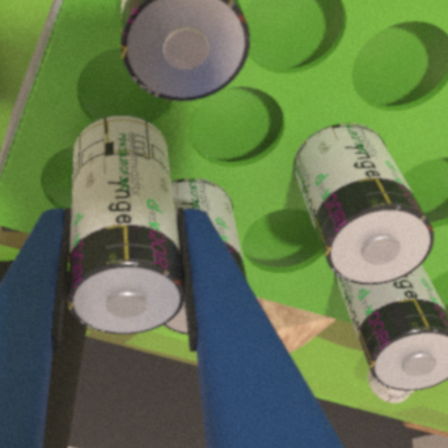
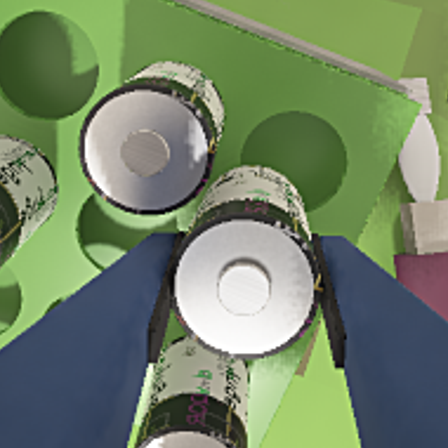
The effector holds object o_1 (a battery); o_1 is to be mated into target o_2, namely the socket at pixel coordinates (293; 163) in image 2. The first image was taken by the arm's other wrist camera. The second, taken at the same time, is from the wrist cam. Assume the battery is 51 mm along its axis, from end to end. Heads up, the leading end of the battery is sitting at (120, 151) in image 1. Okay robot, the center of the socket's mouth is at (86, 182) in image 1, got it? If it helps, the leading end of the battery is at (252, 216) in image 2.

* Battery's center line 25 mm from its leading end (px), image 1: (123, 217)
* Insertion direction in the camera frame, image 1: [0.00, -0.52, 0.85]
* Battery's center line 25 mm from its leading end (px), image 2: (249, 245)
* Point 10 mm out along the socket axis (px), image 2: (296, 175)
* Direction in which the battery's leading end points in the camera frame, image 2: [0.06, -0.12, 0.99]
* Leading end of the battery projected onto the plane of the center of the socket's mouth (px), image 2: (252, 212)
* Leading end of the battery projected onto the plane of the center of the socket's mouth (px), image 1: (120, 145)

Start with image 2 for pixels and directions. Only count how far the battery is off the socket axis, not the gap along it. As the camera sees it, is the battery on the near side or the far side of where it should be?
the far side

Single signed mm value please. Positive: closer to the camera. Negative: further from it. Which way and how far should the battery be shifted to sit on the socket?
11.7

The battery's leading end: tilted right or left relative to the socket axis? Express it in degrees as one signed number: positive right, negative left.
1

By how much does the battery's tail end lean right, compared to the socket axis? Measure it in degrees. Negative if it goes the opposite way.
-1

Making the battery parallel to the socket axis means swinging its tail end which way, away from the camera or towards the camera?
Away

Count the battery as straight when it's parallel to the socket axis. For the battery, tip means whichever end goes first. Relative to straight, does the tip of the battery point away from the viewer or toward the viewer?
away
